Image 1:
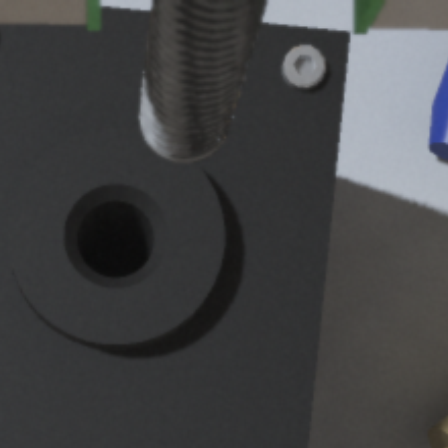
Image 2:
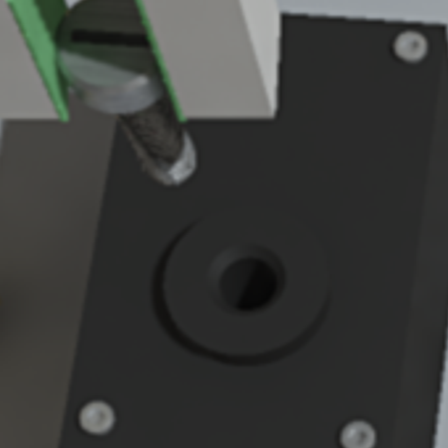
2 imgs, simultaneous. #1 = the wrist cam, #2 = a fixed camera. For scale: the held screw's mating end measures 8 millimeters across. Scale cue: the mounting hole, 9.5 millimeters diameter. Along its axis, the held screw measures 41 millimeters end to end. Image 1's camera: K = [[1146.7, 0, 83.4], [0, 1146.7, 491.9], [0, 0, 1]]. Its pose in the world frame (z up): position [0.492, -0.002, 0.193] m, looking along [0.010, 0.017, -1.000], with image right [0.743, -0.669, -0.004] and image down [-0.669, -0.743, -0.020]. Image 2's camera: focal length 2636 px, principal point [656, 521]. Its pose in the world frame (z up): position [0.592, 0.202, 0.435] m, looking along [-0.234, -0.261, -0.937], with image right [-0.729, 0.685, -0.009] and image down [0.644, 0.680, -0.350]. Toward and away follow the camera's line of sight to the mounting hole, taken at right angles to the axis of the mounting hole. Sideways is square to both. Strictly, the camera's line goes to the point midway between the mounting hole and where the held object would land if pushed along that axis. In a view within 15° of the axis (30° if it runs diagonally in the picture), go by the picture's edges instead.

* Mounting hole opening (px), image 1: [116, 236]
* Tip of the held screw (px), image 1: [184, 121]
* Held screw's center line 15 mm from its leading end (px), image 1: [202, 32]
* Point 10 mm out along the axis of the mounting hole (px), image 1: [118, 214]
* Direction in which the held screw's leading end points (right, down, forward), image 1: [0.00, 0.11, 0.99]
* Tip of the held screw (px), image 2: [169, 160]
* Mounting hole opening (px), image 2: [246, 279]
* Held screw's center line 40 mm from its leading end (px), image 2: [111, 40]
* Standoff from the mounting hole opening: 40.2 mm
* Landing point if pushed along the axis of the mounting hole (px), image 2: [215, 281]
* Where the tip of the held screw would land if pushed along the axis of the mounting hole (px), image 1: [156, 235]

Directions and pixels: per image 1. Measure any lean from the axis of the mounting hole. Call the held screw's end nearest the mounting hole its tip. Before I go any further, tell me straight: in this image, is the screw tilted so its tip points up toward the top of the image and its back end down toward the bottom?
No

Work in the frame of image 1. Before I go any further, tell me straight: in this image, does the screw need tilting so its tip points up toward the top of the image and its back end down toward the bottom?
Yes

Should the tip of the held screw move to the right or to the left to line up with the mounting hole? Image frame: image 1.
Left

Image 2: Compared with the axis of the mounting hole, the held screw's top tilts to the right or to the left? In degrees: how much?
Left, 2.0°

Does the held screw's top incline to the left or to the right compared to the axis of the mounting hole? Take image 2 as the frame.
Left
